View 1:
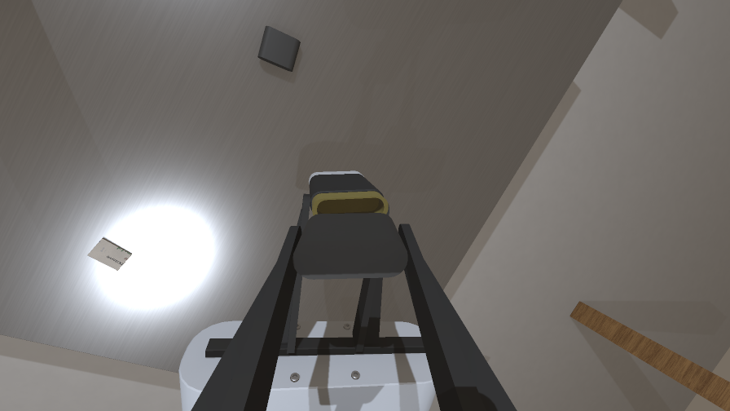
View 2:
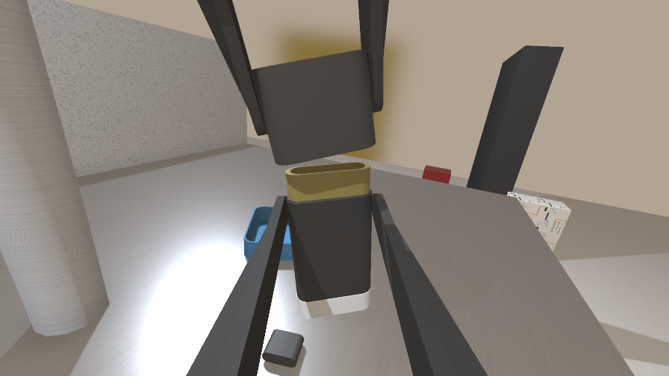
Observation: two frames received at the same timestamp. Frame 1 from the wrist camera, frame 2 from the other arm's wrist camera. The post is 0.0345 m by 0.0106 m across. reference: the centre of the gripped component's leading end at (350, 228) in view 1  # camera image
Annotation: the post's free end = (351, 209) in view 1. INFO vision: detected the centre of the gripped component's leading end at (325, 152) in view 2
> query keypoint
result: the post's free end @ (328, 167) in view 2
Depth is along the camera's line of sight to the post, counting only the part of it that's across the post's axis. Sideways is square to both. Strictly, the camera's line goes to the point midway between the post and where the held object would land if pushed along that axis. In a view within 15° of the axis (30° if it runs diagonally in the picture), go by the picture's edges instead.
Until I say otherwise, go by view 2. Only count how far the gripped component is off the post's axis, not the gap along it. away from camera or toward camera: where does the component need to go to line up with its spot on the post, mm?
away from camera, 6.5 mm

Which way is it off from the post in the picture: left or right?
Left

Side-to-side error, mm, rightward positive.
-0.7 mm

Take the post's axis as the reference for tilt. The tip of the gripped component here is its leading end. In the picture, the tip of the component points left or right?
right

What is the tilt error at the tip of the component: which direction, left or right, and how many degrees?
Right, 7°
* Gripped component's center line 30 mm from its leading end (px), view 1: (350, 258)
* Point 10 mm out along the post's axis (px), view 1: (354, 215)
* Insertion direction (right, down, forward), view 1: [-0.17, -0.27, 0.95]
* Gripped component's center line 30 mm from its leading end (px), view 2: (309, 63)
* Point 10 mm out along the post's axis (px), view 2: (327, 143)
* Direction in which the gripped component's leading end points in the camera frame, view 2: [0.17, 0.90, 0.40]
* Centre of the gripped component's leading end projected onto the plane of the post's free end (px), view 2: (326, 173)
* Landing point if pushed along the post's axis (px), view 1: (347, 222)

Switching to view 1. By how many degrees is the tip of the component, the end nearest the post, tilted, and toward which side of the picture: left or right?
7° to the right

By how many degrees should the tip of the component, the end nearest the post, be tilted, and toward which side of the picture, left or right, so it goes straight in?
7° to the left

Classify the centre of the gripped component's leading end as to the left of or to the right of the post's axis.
Left

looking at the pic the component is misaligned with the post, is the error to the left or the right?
to the left
